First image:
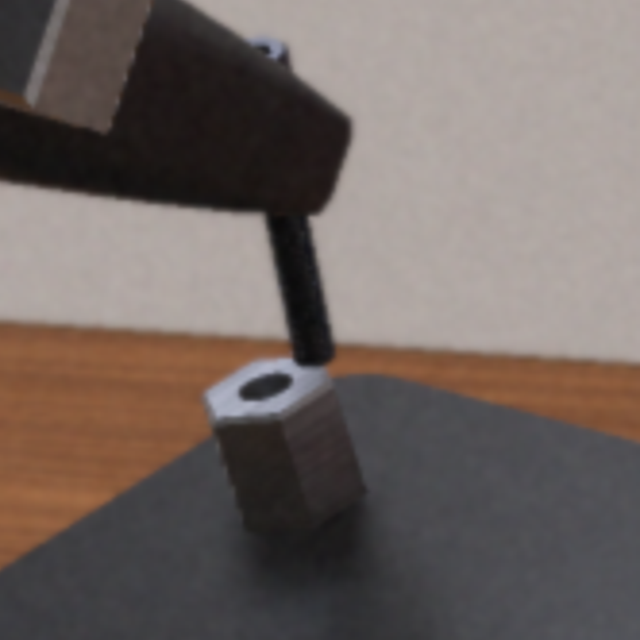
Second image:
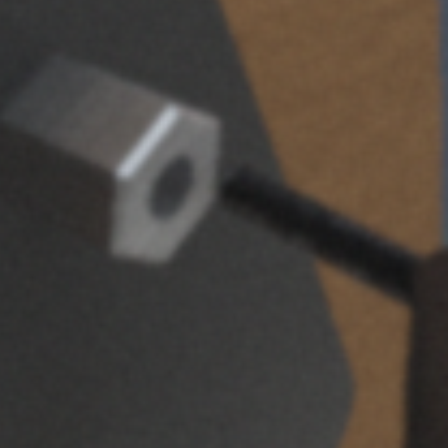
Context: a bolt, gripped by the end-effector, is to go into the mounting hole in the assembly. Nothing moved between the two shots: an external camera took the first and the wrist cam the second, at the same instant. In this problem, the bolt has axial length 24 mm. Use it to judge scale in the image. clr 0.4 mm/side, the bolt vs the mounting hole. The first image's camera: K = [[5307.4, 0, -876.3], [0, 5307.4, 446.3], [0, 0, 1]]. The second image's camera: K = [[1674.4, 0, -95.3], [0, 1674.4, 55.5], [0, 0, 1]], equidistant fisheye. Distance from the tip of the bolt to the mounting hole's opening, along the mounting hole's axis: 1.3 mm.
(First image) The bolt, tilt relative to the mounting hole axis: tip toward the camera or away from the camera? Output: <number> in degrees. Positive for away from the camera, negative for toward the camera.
7
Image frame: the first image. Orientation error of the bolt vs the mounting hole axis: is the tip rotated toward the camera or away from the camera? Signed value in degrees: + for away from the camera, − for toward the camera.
7
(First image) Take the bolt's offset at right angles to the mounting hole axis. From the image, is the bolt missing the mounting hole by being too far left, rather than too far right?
No
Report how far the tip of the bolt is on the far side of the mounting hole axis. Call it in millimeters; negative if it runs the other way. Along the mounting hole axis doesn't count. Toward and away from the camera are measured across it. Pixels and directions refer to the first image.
-1
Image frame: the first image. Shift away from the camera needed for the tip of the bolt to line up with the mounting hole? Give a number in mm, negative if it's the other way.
1
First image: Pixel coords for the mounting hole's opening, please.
[265, 386]
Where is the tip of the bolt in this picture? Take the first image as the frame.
[315, 357]
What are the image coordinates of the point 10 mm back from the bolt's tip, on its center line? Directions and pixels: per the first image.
[289, 233]
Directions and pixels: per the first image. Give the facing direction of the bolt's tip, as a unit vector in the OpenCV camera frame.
[0.28, 0.82, 0.49]
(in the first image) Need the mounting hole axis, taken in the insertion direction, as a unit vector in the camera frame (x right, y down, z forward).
[0.35, 0.86, 0.37]
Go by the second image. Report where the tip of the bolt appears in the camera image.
[231, 184]
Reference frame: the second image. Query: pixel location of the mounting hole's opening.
[171, 188]
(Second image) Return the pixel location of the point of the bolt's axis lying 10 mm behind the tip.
[385, 266]
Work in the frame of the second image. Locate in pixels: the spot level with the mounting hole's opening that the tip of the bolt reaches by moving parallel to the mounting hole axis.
[213, 176]
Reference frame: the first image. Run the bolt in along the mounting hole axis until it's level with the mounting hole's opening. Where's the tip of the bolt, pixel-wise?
[320, 373]
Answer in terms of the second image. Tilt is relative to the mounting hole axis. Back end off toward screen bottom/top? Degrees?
Toward screen bottom, 3°
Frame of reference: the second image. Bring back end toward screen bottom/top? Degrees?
Toward screen top, 3°
